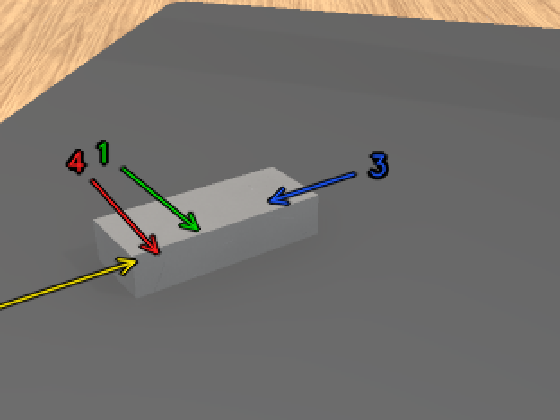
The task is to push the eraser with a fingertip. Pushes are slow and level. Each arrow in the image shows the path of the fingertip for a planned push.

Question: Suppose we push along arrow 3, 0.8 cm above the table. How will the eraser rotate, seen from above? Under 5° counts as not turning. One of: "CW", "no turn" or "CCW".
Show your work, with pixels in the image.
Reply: The push goes from [353, 174] to [271, 200].
In the image, it goes mostly left.
The center of mass is at [210, 227]. Projected to the push's height, it's at [209, 220].
The push's line passes through the center of mass.
Pushing left, through the center of mass, slides it with almost no turn.
Answer: no turn
